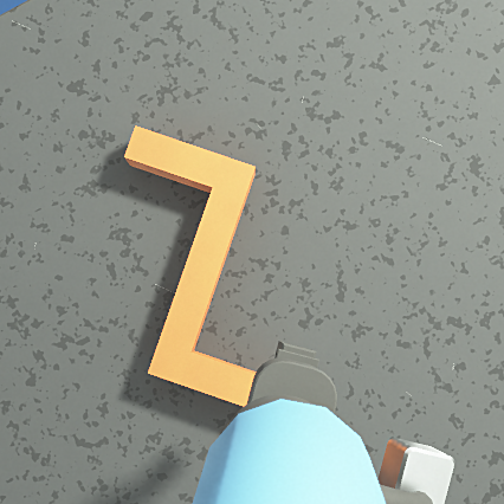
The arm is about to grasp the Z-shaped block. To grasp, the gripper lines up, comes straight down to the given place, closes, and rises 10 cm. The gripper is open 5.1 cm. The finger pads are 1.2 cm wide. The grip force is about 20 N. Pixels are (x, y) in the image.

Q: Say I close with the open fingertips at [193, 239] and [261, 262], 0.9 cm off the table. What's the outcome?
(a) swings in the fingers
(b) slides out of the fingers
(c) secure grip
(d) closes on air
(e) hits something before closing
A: c
